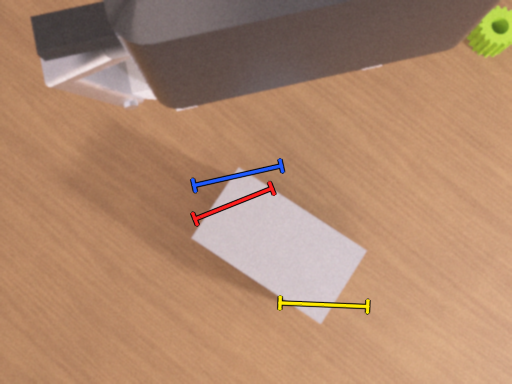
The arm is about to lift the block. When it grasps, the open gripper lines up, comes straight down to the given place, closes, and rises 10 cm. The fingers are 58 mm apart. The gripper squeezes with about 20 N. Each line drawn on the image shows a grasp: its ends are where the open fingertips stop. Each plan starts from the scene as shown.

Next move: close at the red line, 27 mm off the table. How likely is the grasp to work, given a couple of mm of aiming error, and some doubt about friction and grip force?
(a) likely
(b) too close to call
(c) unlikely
c

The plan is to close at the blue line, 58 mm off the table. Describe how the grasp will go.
It slips out as the fingers close.
